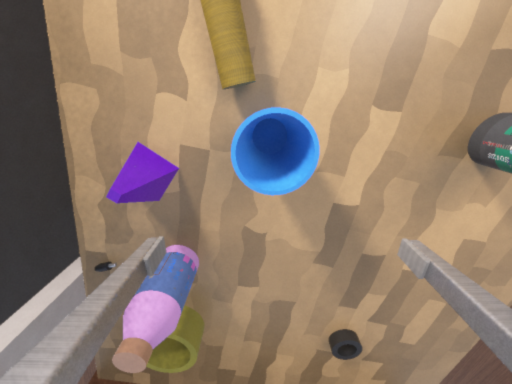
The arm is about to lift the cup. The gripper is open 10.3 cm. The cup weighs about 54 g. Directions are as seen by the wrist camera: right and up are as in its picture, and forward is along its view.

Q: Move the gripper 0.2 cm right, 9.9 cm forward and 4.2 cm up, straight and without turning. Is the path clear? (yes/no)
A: yes

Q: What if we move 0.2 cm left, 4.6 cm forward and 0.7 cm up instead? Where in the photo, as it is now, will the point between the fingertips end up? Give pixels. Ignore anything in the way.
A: (269, 217)

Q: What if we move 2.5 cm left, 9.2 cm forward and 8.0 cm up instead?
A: (240, 126)
